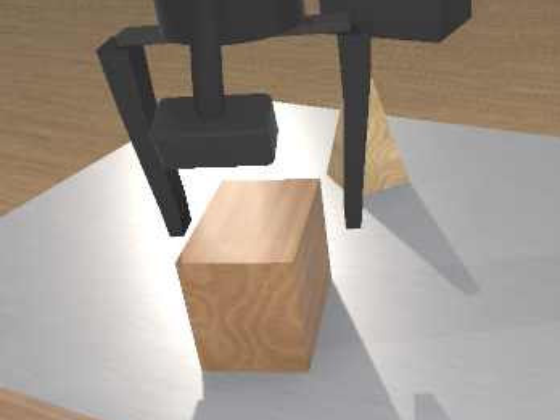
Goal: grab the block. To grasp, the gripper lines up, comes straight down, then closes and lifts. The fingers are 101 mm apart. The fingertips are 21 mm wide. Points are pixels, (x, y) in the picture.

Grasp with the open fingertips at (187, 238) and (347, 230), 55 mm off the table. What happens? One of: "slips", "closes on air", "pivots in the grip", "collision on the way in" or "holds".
holds
